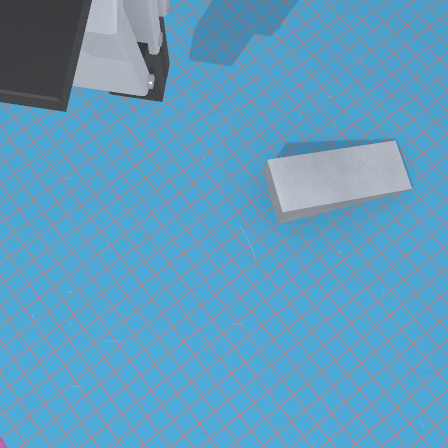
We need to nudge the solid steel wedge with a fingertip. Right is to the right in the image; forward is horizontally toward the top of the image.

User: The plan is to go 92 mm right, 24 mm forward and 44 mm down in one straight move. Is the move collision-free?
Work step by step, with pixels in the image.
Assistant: Path of the gripper's tip: (139, 78) to (348, 75)
Height above the table: 60 mm to 15 mm
Nothing is in the way.
Answer: Yes.
